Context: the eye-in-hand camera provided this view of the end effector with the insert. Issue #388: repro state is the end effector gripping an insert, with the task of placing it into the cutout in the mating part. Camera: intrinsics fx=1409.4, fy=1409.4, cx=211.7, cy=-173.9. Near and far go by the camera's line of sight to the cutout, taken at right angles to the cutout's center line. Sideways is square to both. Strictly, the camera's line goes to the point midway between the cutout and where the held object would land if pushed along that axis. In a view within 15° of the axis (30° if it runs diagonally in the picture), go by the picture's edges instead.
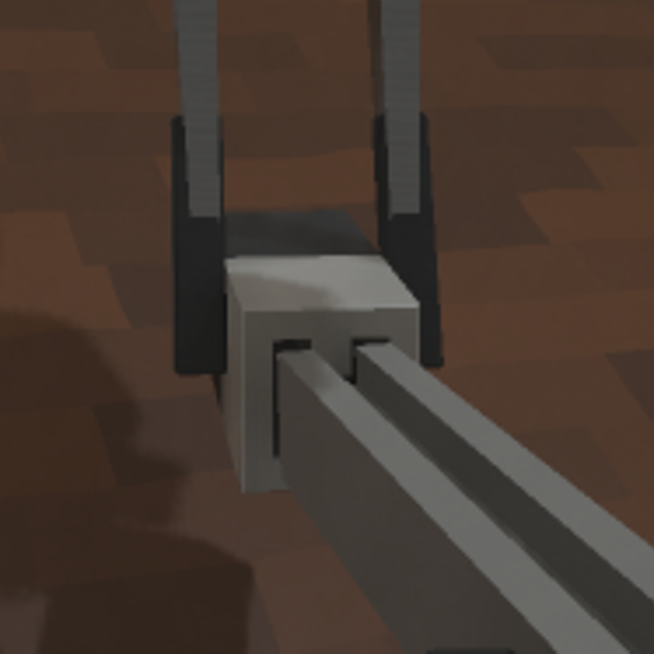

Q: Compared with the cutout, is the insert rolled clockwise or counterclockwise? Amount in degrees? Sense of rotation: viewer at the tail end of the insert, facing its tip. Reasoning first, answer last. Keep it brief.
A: Across its tip, its midline runs from x=278, y=414 to x=393, y=404
Matched to the cutout, that would run from x=278, y=413 to x=393, y=405
So it's rolled about 1° counterclockwise
Answer: counterclockwise, 1°

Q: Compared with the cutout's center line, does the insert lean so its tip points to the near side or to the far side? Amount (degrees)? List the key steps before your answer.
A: If it were straight, the insert would be seen about 22° from end-on
It's seen about 22° from end-on
Its tail end leans 22 - 22 = 0°
Answer: 0°

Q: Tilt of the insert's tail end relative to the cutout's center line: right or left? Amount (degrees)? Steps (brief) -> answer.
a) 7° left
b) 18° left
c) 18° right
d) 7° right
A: Tip at x=336, y=409
50 mm back along its center line: x=465, y=544
If it were straight, that would be at x=418, y=581
The difference has a component of 58.5 px right
At about 9.33 px/mm, that's 58.5 / 9.33 = 6.3 mm
Its tail end leans asin(6.3 / 50) = 7° that way, so its tip points left
Answer: d

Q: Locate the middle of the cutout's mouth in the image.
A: x=331, y=398

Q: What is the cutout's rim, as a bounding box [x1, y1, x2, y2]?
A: [272, 337, 389, 460]

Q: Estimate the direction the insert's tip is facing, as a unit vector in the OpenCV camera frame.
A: [-0.19, 0.11, 0.98]

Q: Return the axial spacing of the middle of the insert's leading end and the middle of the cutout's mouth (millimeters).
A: 4.4 mm

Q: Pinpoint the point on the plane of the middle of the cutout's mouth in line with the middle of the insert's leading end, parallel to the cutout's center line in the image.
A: x=331, y=398
